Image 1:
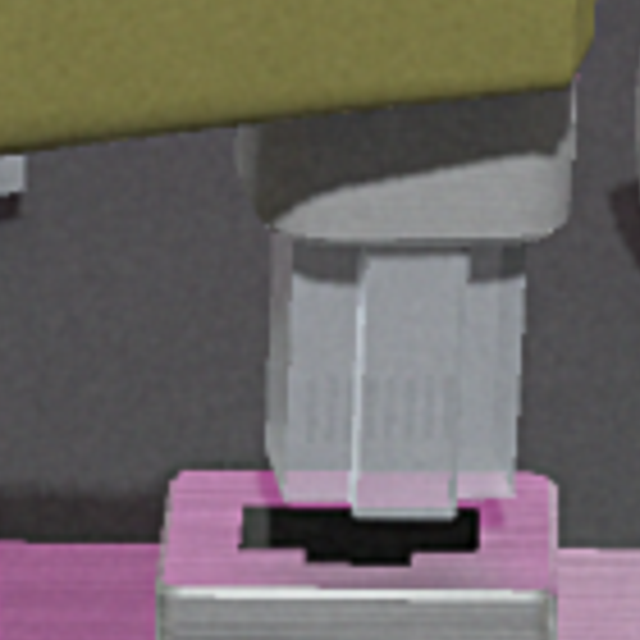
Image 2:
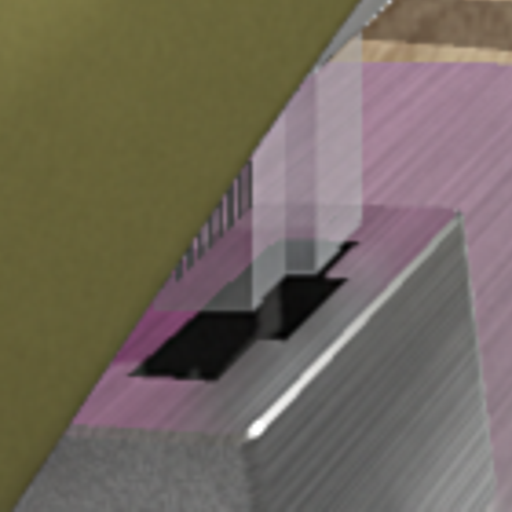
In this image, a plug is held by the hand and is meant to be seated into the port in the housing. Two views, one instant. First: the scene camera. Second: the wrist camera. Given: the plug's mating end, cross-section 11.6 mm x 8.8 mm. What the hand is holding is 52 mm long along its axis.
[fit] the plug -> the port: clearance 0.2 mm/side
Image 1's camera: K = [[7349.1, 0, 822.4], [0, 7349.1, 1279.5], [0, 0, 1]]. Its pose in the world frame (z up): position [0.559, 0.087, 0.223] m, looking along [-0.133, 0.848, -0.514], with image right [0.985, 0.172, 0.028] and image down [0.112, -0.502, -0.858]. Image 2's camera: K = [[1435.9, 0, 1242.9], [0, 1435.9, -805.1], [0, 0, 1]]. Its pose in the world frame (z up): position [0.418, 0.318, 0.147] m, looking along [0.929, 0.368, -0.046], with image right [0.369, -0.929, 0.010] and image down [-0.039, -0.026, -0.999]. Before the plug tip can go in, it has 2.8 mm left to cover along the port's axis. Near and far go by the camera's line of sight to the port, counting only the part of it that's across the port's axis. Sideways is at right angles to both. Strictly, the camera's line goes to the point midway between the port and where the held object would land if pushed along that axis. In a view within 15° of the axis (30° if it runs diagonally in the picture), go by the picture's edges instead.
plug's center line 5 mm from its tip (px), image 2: [262, 179]
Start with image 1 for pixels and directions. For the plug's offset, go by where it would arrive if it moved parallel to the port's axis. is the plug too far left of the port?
no
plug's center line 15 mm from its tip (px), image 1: [401, 196]
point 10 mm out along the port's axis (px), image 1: [359, 338]
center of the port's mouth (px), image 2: [249, 305]
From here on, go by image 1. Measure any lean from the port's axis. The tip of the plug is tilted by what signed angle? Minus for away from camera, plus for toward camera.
-6°
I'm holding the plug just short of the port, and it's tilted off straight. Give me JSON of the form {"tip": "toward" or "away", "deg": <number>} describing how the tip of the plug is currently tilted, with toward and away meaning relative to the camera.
{"tip": "away", "deg": 6}
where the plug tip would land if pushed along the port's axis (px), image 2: [266, 289]
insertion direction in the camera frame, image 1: [-0.02, 0.91, 0.41]
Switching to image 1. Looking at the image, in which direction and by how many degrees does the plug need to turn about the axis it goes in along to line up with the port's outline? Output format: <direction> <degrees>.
clockwise 10
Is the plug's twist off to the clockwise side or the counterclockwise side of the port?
counterclockwise
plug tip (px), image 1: [388, 476]
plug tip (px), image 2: [262, 250]
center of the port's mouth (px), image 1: [360, 529]
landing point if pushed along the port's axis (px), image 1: [388, 529]
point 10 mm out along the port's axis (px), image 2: [231, 165]
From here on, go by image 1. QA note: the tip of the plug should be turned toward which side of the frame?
Right
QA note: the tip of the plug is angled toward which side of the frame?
Left
